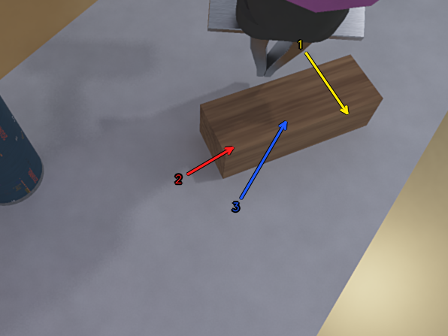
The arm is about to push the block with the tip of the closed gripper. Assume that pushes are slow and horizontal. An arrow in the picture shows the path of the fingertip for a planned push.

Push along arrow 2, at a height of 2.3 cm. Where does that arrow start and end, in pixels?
From (187, 174) to (232, 148)

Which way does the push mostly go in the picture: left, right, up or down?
right

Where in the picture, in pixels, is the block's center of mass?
(288, 115)

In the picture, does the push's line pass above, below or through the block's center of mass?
Through it

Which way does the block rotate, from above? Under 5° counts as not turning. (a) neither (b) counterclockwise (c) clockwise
a
